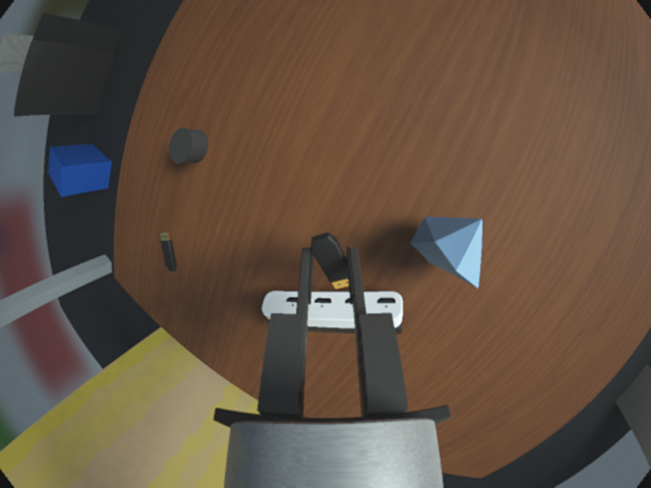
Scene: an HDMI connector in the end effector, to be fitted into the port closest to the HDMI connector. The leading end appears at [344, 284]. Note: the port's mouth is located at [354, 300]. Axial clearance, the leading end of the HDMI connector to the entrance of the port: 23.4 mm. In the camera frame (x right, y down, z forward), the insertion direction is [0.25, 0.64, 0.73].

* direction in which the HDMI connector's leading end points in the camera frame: [0.36, 0.70, 0.61]
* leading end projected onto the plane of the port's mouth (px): [350, 299]

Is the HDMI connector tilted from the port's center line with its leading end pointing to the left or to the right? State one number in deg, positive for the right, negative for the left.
5

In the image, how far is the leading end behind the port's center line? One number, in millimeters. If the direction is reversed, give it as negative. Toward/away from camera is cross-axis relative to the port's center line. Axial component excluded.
2.5

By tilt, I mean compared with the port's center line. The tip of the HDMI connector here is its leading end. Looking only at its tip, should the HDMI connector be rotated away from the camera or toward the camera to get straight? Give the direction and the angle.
Away from the camera, 9°

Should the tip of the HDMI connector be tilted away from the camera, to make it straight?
Yes
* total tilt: 10°
